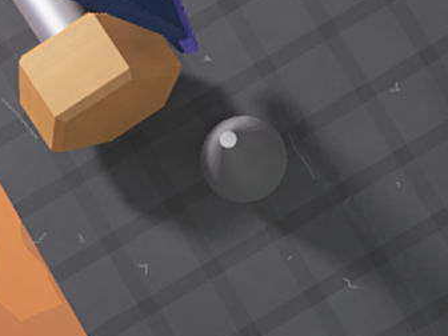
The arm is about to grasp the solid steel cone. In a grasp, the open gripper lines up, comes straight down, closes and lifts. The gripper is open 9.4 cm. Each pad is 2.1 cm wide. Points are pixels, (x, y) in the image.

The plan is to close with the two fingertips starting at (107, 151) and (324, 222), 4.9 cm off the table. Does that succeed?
No.
